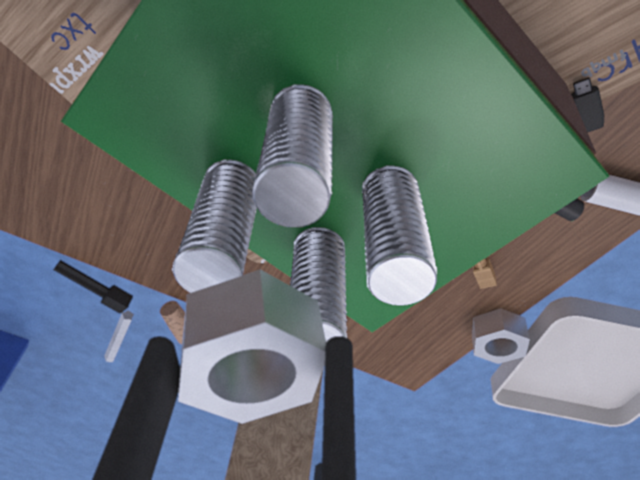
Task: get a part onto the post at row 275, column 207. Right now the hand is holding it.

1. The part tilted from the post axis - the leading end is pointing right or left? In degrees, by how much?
left, 10 degrees
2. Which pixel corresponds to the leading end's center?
x=249, y=322
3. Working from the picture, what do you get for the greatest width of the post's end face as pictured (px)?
66 px
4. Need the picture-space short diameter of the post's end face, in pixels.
46 px
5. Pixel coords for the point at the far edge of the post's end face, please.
x=202, y=296
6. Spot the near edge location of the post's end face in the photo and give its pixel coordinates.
x=211, y=251
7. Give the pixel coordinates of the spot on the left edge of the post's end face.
x=174, y=268
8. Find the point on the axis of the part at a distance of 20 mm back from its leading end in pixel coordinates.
x=252, y=376
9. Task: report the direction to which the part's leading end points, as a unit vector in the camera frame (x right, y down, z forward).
[-0.15, -0.63, 0.76]
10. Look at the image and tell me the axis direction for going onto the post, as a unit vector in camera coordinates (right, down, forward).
[0.02, -0.63, 0.77]
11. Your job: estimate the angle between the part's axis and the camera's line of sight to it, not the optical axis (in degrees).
48 degrees
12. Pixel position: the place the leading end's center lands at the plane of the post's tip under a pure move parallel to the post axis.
x=257, y=275
